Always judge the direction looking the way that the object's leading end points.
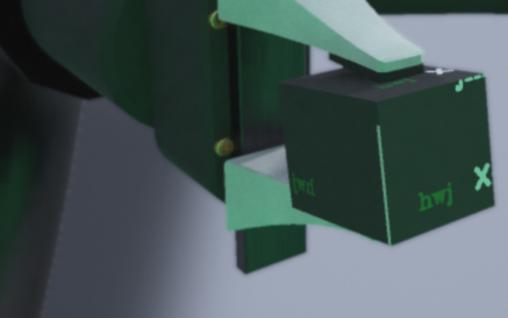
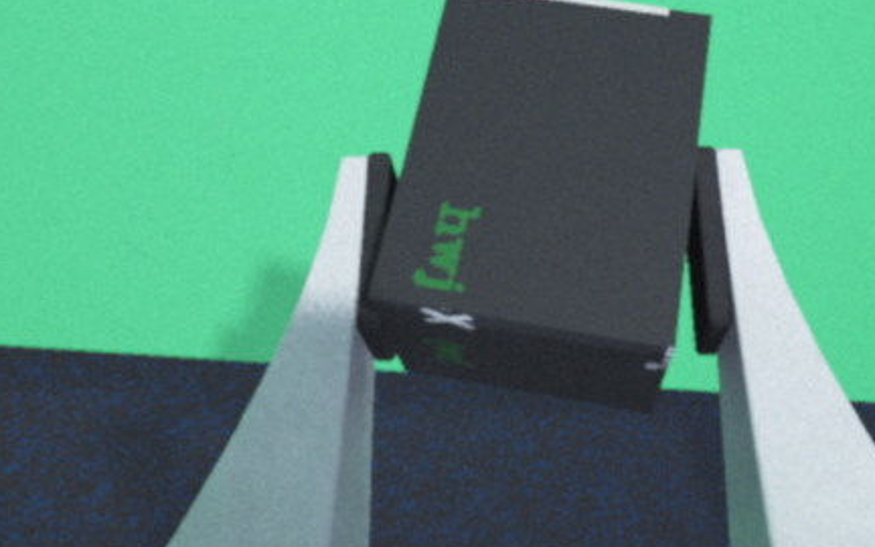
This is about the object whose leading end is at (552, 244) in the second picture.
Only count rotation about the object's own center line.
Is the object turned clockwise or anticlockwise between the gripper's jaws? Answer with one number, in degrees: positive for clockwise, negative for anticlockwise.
10.8
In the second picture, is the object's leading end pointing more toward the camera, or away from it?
away
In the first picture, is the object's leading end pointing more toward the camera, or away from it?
toward
